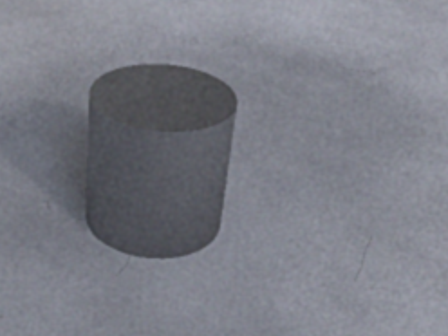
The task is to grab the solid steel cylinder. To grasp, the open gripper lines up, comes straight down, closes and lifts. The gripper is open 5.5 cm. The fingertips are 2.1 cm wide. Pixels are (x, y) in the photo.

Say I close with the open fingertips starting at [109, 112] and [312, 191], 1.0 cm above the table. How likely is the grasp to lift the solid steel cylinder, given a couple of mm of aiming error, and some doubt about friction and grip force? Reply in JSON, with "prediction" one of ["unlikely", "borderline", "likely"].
{"prediction": "borderline"}
